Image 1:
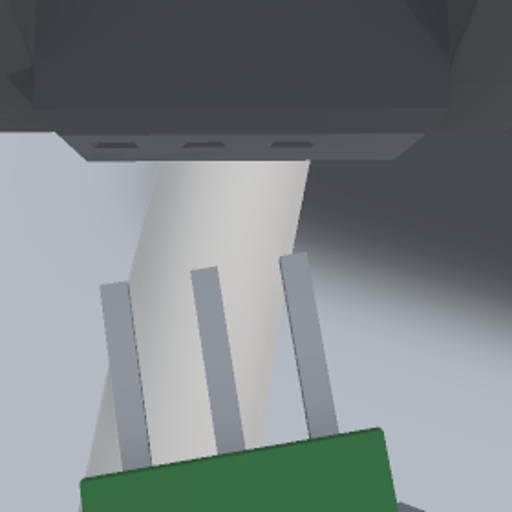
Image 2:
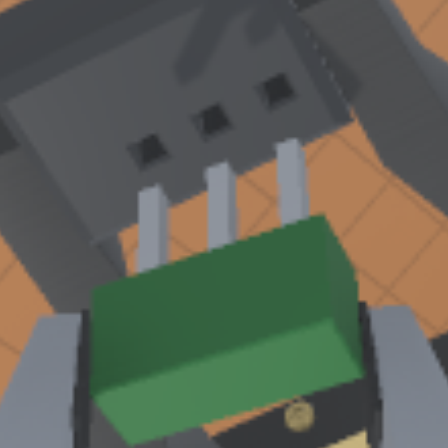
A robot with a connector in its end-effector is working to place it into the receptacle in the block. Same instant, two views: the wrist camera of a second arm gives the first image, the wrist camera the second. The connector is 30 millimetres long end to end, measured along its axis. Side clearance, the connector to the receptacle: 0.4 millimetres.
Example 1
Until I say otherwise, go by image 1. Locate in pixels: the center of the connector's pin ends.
(203, 270)

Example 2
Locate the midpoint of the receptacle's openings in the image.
(203, 144)

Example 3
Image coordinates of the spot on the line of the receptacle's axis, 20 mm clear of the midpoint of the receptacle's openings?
(203, 373)

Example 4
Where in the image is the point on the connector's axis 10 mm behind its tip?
(221, 385)

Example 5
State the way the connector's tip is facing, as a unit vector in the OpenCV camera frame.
[-0.16, -0.94, 0.31]

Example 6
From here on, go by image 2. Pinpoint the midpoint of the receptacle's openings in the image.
(212, 121)

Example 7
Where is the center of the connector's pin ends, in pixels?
(221, 172)

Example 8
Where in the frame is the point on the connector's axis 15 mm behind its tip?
(223, 273)

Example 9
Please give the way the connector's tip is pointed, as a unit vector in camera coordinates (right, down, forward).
[-0.01, -0.69, 0.72]

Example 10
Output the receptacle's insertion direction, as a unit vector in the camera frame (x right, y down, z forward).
[-0.09, -0.55, 0.83]

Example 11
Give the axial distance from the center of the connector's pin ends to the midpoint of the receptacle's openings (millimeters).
11

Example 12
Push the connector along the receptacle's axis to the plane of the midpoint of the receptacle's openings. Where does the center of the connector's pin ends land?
(211, 119)

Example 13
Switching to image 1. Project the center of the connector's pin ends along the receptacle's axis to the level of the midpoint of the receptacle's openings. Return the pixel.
(203, 145)

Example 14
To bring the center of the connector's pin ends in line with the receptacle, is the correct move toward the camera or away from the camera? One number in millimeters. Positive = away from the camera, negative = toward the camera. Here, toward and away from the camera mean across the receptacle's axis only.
0

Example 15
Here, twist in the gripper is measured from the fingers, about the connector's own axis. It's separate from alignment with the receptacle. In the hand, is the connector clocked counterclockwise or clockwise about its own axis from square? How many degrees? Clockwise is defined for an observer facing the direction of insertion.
23° counterclockwise

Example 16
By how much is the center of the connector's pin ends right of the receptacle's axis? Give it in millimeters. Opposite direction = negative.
0

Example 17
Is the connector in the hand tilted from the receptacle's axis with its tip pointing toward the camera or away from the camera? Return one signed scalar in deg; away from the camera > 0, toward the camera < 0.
8

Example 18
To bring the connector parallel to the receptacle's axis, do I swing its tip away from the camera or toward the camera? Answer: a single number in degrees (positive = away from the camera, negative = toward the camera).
-8

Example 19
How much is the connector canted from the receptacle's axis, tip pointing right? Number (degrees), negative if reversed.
-9

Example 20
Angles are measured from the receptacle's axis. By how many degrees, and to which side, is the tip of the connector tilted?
9° to the left

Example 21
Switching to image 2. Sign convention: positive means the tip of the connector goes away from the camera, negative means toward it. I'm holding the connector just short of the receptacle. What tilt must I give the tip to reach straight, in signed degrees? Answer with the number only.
10

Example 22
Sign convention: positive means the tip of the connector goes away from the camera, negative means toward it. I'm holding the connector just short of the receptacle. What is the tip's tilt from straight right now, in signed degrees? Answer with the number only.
-10
